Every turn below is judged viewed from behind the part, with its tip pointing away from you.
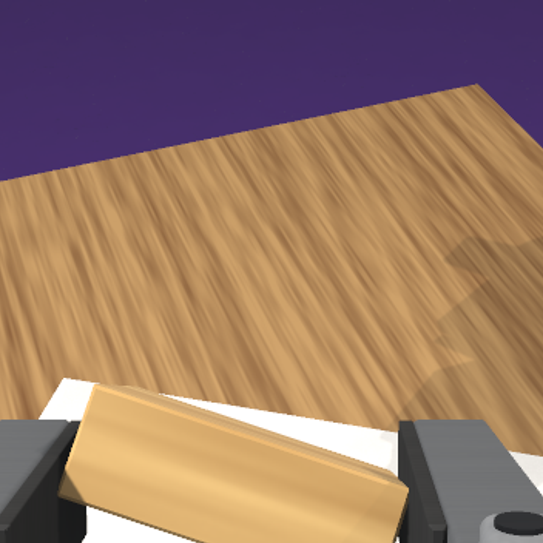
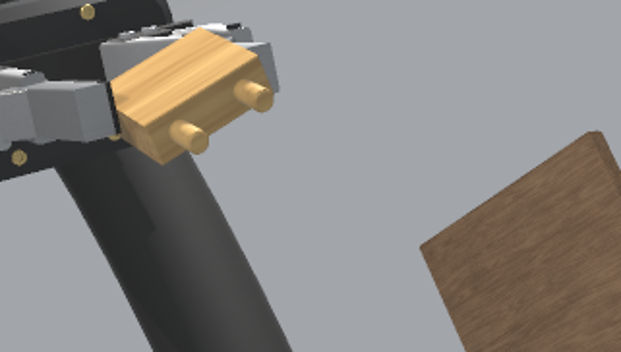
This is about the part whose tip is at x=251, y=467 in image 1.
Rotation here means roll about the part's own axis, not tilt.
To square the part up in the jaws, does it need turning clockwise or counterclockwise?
counterclockwise
